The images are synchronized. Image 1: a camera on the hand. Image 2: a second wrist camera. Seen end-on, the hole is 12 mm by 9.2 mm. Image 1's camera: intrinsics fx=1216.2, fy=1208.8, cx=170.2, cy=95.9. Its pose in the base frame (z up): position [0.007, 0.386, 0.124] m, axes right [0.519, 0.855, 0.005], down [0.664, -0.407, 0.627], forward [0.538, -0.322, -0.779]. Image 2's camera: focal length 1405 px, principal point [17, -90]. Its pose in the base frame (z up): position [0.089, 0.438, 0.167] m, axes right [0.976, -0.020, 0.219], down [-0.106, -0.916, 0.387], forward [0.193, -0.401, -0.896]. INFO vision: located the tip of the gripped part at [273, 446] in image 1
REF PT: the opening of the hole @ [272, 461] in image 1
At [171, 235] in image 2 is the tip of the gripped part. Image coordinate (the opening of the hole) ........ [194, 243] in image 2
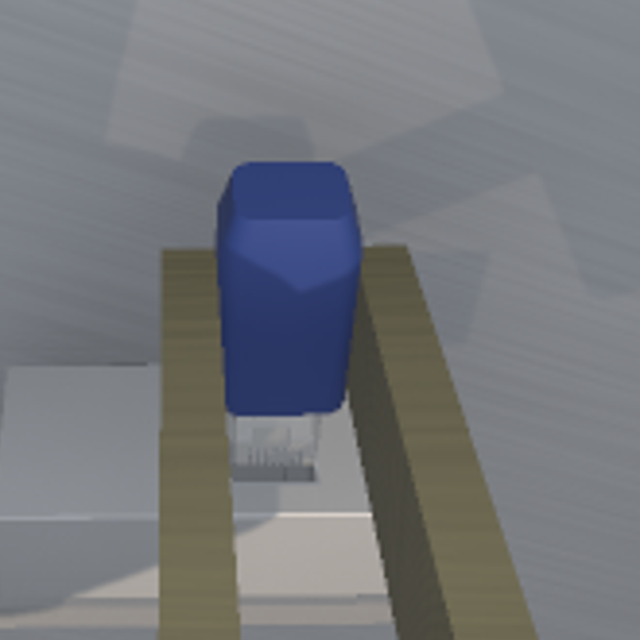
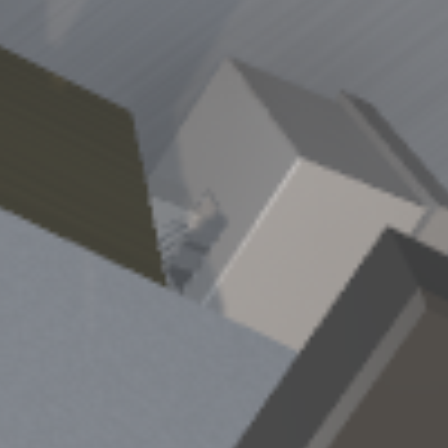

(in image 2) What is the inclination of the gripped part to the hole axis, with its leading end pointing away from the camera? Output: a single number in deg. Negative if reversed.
0
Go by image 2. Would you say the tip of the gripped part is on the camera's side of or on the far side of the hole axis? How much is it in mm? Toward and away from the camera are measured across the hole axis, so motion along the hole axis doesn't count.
0 mm
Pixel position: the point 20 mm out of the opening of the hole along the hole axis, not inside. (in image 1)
[278, 374]
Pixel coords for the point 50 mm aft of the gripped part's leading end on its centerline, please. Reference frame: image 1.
[291, 191]
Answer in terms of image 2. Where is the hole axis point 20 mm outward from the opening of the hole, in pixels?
[70, 198]
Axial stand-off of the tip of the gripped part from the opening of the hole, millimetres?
4 mm
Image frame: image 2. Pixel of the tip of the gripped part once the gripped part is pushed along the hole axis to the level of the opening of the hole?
[194, 243]
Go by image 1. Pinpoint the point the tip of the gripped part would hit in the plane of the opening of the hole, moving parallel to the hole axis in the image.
[272, 461]
